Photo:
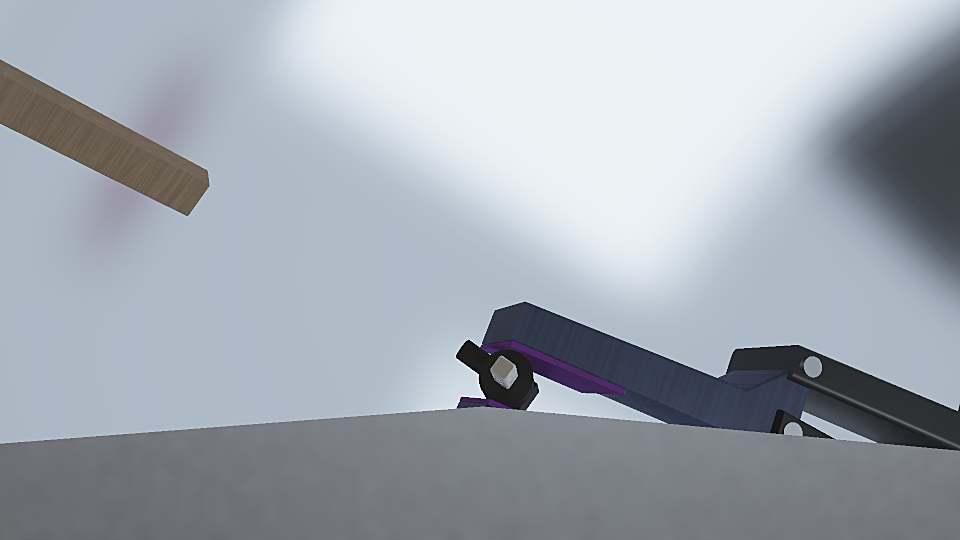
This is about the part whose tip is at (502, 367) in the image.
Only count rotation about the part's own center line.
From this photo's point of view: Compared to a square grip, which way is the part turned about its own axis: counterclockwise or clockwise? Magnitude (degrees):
clockwise, 15.1°
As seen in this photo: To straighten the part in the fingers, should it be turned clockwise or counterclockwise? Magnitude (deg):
counterclockwise, 15.1°
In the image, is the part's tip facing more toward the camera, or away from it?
toward
